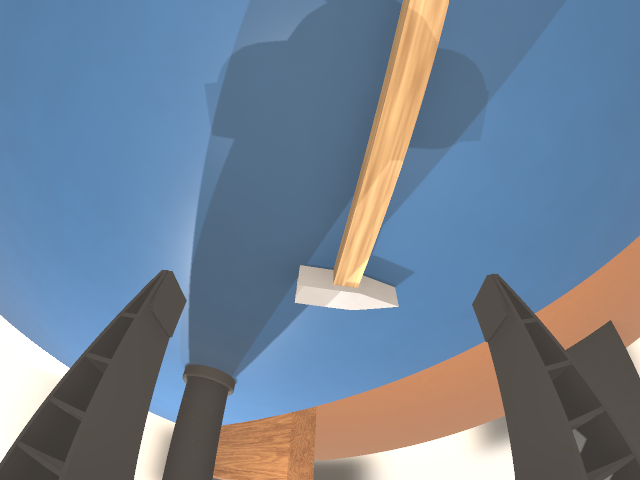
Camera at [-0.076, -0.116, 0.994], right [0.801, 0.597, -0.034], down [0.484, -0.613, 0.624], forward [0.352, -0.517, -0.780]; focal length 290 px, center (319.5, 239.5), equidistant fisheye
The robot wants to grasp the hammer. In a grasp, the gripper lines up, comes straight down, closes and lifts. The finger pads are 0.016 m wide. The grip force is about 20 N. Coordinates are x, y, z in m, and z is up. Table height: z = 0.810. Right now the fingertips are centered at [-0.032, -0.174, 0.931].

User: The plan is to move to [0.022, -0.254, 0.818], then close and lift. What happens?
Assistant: It's held firmly, and lifts cleanly.
